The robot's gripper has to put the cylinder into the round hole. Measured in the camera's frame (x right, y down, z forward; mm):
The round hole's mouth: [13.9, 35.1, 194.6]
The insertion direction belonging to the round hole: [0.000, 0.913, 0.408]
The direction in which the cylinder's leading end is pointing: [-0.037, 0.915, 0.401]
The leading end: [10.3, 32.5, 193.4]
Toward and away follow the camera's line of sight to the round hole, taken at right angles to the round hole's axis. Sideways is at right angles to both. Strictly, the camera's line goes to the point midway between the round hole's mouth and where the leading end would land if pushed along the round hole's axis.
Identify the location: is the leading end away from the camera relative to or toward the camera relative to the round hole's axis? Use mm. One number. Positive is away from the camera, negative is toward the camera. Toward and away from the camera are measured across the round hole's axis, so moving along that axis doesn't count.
-0.3

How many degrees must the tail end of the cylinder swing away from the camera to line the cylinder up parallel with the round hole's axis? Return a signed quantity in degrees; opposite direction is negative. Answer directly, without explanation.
-1

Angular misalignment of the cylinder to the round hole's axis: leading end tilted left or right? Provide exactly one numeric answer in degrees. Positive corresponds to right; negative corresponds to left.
-2

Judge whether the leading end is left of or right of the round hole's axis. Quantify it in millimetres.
Left, 3.5 mm
